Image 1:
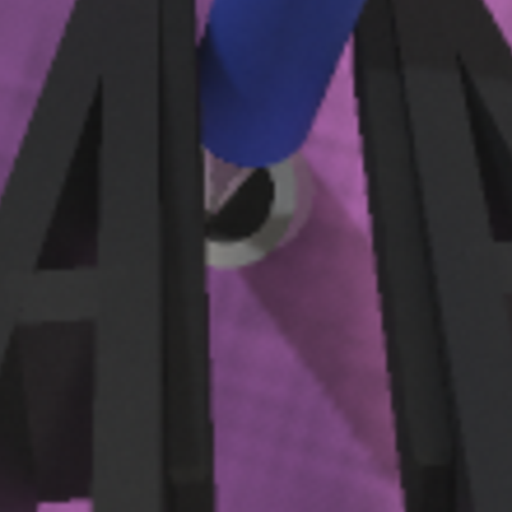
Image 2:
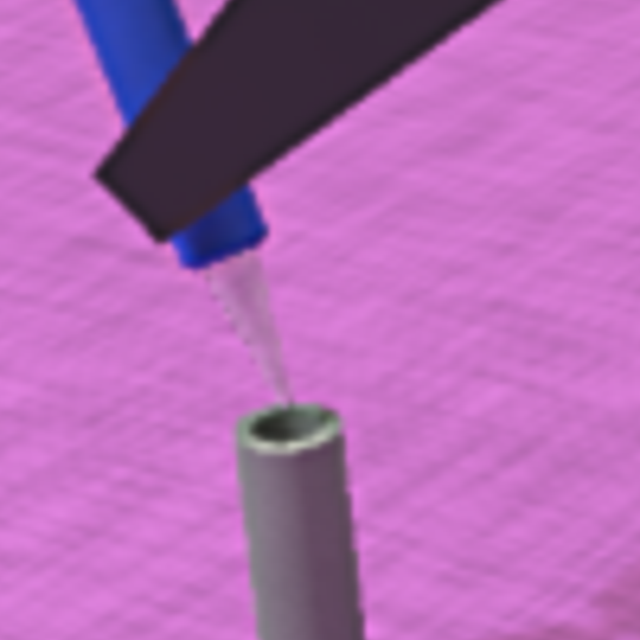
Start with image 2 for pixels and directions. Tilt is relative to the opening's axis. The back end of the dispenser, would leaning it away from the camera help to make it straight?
No

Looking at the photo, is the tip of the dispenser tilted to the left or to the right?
To the right.

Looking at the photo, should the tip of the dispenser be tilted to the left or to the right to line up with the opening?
To the left.

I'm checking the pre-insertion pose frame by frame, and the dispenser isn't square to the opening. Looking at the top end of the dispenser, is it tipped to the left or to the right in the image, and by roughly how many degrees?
To the left, about 15.4°

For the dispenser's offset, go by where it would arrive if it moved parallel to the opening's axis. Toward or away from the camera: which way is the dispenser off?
Toward the camera

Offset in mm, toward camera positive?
1.1 mm

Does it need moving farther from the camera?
Yes.
